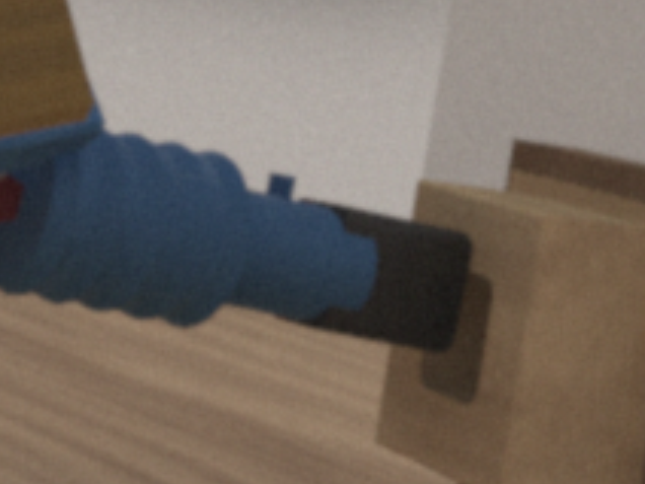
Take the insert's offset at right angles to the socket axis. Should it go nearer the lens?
Yes
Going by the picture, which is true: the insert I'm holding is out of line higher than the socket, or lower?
higher
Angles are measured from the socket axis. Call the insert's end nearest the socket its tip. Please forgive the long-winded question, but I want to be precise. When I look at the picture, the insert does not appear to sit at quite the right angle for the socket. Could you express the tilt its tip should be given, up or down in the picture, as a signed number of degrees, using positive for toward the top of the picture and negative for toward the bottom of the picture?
+4°
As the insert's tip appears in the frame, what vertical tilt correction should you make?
Tip tilted up
